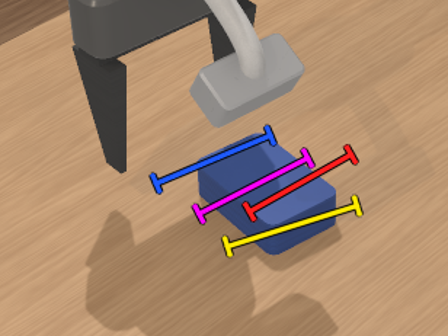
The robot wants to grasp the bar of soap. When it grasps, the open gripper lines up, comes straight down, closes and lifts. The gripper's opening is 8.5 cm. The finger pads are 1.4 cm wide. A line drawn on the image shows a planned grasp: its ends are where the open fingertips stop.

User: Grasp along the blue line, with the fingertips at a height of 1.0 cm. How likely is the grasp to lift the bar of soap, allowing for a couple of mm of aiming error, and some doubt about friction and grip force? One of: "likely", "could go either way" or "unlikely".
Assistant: unlikely
